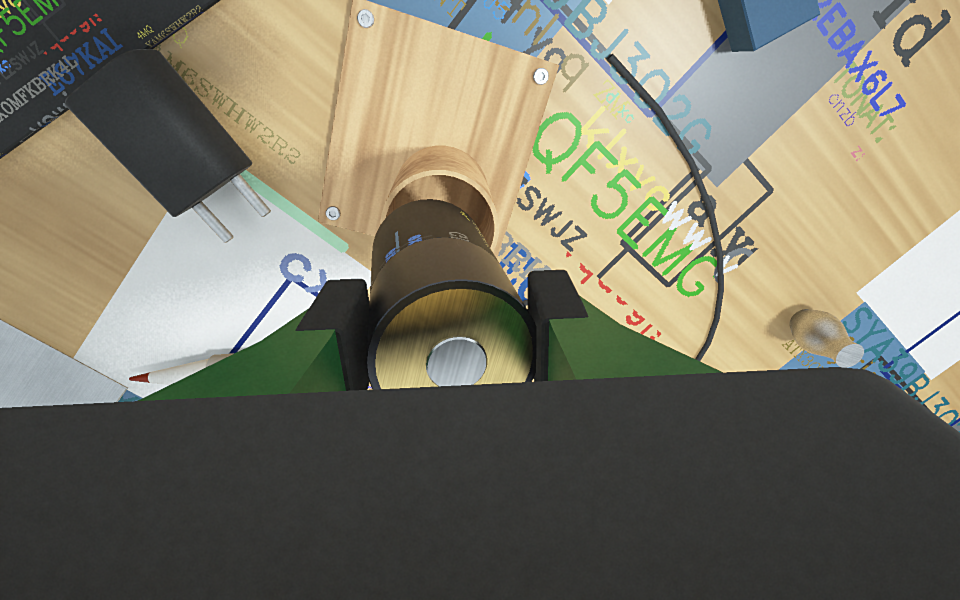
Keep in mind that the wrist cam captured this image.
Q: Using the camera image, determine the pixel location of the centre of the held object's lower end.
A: (429, 253)
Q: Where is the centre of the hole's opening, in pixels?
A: (440, 229)
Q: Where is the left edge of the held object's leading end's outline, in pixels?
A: (372, 251)
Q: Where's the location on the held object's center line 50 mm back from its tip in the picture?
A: (449, 333)
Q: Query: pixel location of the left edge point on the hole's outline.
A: (385, 224)
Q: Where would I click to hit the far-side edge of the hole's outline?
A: (436, 279)
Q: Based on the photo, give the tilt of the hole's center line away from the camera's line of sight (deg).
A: 18°
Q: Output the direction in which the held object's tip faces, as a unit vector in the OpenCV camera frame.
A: [-0.19, -0.41, 0.89]
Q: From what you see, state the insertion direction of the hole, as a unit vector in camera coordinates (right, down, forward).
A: [-0.07, -0.44, 0.90]
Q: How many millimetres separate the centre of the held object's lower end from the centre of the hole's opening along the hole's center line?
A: 12 mm
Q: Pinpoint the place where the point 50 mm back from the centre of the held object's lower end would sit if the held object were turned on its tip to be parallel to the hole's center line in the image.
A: (420, 339)
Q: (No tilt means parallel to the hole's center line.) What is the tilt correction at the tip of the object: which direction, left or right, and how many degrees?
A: Right, 7°
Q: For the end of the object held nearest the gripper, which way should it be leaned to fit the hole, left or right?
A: left
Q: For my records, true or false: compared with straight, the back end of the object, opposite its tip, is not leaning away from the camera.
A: True
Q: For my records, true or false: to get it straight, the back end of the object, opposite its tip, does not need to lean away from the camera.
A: False
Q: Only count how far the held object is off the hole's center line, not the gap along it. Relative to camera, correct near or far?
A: Near
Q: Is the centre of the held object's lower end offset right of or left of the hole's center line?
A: left
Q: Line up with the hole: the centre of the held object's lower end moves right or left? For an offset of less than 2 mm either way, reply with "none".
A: right
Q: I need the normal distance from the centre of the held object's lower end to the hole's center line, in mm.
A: 5 mm
